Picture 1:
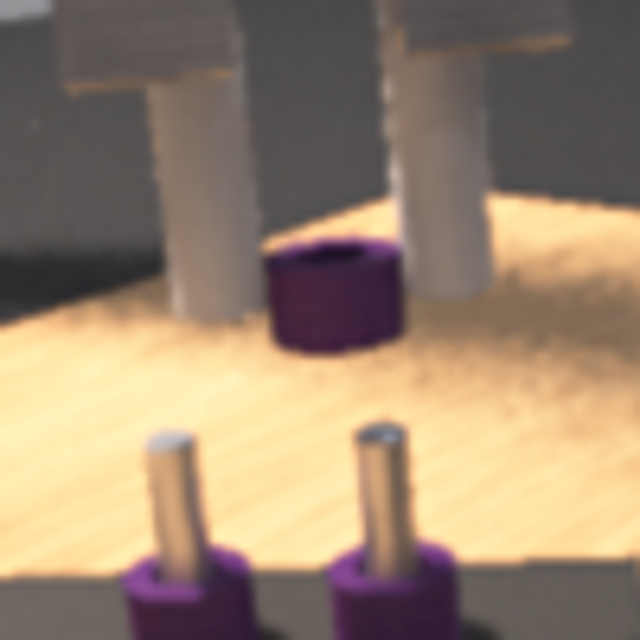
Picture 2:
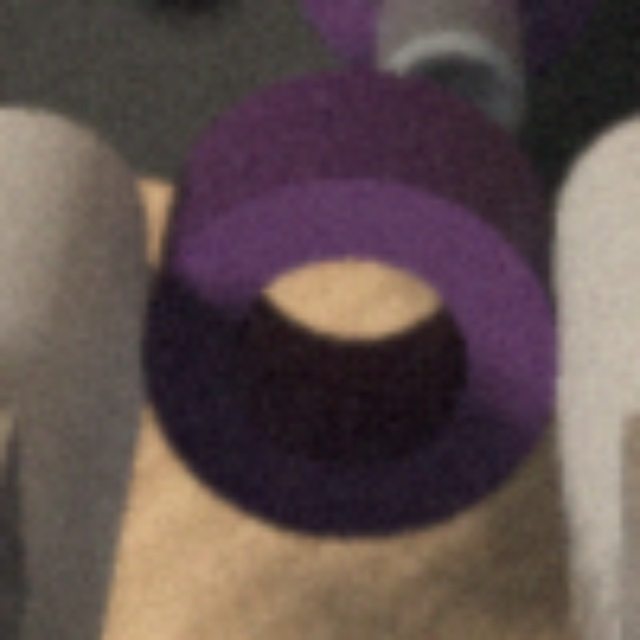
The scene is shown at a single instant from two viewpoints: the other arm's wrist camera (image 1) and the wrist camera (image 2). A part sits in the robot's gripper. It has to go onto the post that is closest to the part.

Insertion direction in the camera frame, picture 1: [0.07, 0.94, 0.34]
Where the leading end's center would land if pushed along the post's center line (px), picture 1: [348, 433]
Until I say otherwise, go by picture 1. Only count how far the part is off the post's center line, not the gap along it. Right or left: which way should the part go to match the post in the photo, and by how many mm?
Right, 5 mm
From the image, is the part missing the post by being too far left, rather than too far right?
Yes
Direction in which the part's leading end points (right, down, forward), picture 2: [0.00, -0.38, 0.92]
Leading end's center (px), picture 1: [339, 336]
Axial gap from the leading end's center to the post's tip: 16 mm
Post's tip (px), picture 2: [450, 107]
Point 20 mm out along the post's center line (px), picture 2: [451, 269]
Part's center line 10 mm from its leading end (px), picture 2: [352, 333]
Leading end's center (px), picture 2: [357, 240]
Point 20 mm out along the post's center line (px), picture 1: [369, 305]
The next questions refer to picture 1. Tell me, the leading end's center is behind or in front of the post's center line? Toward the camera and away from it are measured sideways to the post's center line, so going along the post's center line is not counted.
In front
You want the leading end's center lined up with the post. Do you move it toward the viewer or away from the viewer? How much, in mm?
1 mm away
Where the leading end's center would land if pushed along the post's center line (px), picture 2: [365, 114]
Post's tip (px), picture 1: [380, 428]
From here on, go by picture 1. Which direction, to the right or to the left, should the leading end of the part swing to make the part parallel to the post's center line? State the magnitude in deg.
0°
